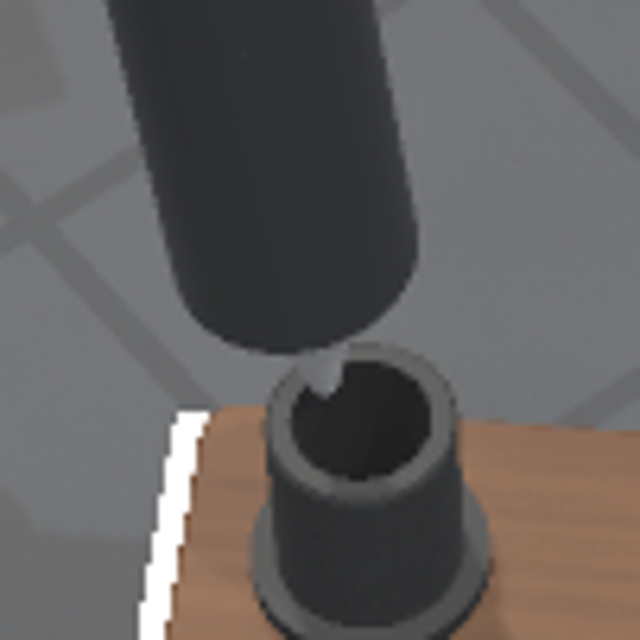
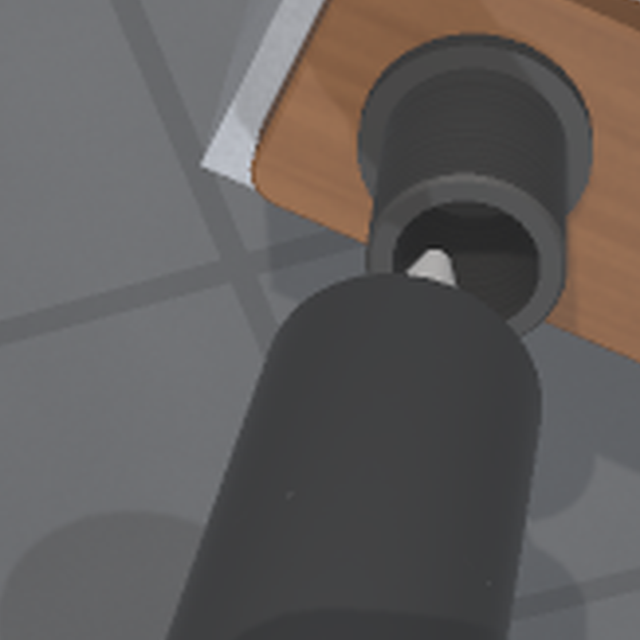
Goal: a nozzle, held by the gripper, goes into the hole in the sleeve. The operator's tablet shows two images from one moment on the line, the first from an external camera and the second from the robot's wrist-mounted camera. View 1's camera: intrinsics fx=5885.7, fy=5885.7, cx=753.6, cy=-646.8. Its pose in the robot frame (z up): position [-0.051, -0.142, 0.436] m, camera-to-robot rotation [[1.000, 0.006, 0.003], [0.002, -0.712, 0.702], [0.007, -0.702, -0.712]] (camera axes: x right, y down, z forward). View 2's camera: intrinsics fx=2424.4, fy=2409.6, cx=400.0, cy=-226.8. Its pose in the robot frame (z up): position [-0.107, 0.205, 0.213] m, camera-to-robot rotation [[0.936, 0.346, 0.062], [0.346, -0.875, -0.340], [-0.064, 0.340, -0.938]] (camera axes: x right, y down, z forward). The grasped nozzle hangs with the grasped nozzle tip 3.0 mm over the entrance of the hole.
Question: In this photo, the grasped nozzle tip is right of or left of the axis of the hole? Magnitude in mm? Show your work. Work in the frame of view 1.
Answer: Tip at [325, 383], hole at [361, 420]
Gap along the axis ≈ 3.0 mm
Pushed straight in, it lands at [326, 406]
Its miss has a component of 33.1 px left
Scale that way ≈ 13.15 px/mm
Offset = 33.1 / 13.15 = 2.5 mm
Answer: left, 2.5 mm
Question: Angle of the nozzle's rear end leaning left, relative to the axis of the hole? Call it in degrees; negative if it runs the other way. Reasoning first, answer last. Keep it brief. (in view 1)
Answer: Tip at [325, 383]
30 mm back along its center line: [273, 147]
If it were straight, that would be at [306, 144]
The difference has a component of 33.4 px left
At about 13.87 px/mm, that's 33.4 / 13.87 = 2.4 mm
Its rear end leans asin(2.4 / 30) = 5° that way, so its tip points right
Answer: 5
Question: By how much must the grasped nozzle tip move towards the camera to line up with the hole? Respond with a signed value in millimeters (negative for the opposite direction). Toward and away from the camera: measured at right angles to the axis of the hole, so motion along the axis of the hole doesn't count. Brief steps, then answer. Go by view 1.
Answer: View 1: tip at [325, 383], hole at [361, 420]
View 2: tip at [435, 262], hole at [466, 266]
Let g be the gap along the axis, d the offset away from view 1's camera, and s the offset to the right in view 1
s ≈ -2.5 mm
In view 1 it looks 2.9 mm out along the axis: 0.57 g + 0.82 d = 2.9
In view 2 it looks -0.1 mm out along the axis: 0.52 g - 0.84 d + 0.16 s = -0.1
Solving: g = 3.0 mm, d = 1.5 mm
Answer: 1.5
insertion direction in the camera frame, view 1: [-0.01, 0.70, 0.71]
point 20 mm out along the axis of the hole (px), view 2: [454, 428]
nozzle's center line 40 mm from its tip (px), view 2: [344, 622]
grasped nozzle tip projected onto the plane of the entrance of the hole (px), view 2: [437, 240]
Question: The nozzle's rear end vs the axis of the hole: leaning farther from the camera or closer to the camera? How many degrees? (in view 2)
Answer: closer, 1°
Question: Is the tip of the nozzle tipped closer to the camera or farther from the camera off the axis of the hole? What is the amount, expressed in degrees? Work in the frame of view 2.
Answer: farther, 1°
